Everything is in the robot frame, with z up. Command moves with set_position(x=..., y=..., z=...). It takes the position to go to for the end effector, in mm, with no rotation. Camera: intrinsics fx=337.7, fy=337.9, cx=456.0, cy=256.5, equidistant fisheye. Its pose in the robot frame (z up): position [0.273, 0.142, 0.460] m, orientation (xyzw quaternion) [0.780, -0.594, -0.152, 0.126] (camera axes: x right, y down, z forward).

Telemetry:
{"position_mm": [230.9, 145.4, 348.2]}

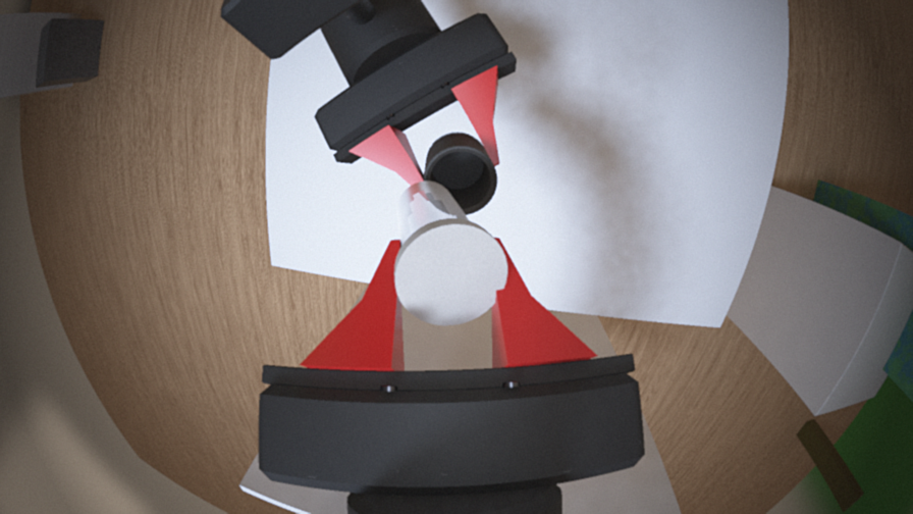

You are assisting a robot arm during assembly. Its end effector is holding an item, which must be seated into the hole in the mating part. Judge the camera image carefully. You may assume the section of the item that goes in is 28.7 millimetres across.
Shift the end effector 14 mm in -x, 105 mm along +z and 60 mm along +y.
set_position(x=216.9, y=205.4, z=453.2)
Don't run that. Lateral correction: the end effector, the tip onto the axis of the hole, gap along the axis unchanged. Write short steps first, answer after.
Now at [230.9, 145.4, 348.2]
Move by [15.1, -14.7, -0.7]
x: 230.9 + 15.1 = 246.0
y: 145.4 - 14.7 = 130.7
z: 348.2 - 0.7 = 347.5
Answer: set_position(x=246.0, y=130.7, z=347.5)
